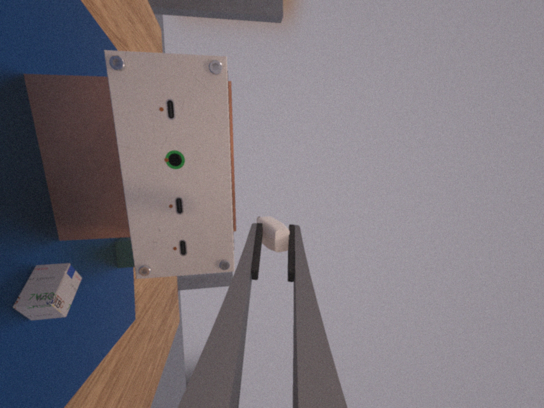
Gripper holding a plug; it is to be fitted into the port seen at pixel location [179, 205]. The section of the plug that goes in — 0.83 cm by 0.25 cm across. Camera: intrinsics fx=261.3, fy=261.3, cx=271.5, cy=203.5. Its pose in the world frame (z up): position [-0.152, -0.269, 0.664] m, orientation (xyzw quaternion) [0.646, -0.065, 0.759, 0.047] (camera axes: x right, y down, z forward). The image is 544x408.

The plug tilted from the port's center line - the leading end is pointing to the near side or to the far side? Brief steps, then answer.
Leading end at [258, 224]
20 mm back along its center line: [276, 236]
If it were straight, that would be at [264, 239]
The difference has a component of 4.0 px to the near side
At about 2.24 px/mm, that's 4.0 / 2.24 = 1.8 mm
Its tail end leans asin(1.8 / 20) = 5° that way, so its leading end points to the far side
Answer: Far side

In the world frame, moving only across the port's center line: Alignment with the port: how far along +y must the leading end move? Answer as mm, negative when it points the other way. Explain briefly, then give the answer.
Move right ≈ -41.1 mm, along [0.02, -0.18, 0.98]
Move to the far side ≈ 1.7 mm, along [0.09, -0.98, -0.18]
y: -41.1 × -0.18 + 1.7 × -0.98 = 5.7 mm
Answer: 5.7

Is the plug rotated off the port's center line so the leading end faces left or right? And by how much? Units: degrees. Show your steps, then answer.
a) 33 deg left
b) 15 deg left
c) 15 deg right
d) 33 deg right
Leading end at [258, 224]
20 mm back along its center line: [276, 236]
If it were straight, that would be at [264, 239]
The difference has a component of 11.9 px right
At about 2.32 px/mm, that's 11.9 / 2.32 = 5.1 mm
Its tail end leans asin(5.1 / 20) = 15° that way, so its leading end points left
Answer: b

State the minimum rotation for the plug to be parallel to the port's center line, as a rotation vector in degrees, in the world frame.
[1, -16, 2]

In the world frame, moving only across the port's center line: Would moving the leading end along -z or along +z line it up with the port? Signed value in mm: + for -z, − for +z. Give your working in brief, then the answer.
Move right ≈ -41.1 mm, along [0.02, -0.18, 0.98]
Move to the far side ≈ 1.7 mm, along [0.09, -0.98, -0.18]
z: -41.1 × 0.98 + 1.7 × -0.18 = -40.6 mm
Answer: 40.6

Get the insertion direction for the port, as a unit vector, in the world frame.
[1.00, 0.09, 0.00]

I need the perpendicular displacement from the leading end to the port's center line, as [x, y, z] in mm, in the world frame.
[-0.5, 5.5, -40.7]
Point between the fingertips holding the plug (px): [275, 228]
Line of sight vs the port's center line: 18 deg
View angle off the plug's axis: 27 deg
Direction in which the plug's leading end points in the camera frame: [-0.42, -0.19, 0.89]
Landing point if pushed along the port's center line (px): [254, 212]
